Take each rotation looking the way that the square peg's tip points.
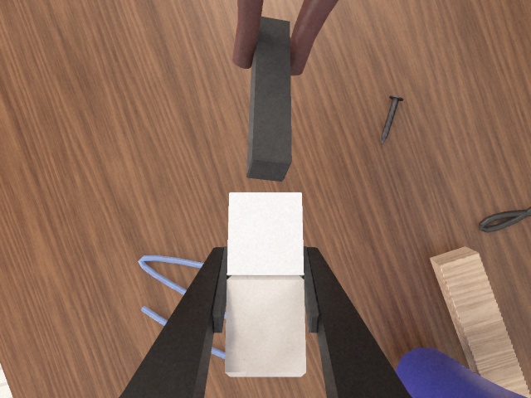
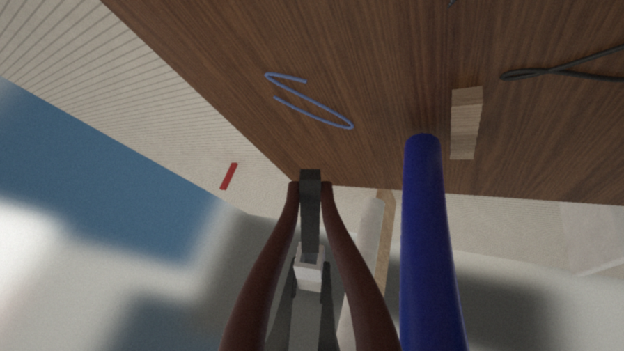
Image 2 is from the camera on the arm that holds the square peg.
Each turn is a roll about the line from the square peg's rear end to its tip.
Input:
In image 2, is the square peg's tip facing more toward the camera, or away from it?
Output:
away

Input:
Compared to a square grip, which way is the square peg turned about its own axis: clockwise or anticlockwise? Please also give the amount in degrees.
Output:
0.0°

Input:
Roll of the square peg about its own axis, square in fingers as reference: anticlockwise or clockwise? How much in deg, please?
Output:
0.0°
